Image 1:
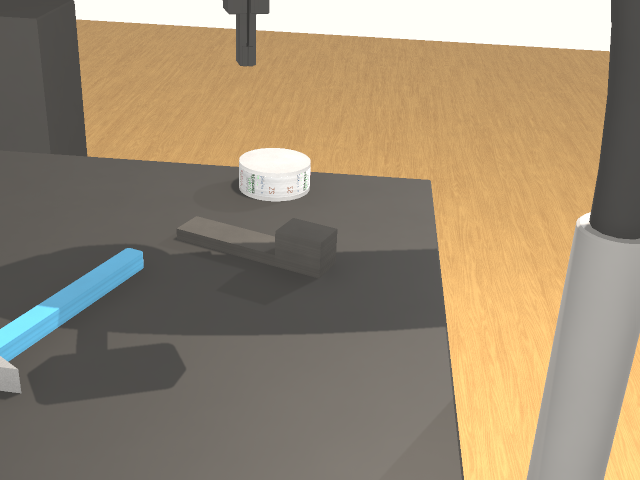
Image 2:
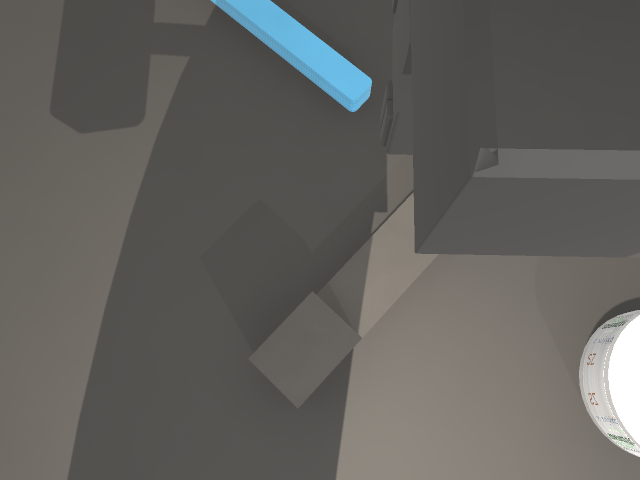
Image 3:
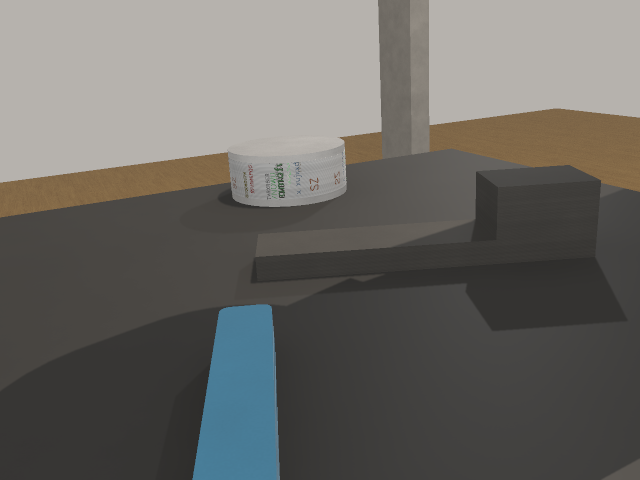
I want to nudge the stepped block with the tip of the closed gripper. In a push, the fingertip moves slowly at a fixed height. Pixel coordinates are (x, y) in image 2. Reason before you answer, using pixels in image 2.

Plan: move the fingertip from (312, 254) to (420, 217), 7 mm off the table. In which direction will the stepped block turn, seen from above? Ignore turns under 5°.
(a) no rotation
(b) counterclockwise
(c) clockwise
Center of mass: (349, 304)
Looking along the push, its line passes 37 mm left of the center of mass.
Pushing on the left turns it clockwise.
Answer: c
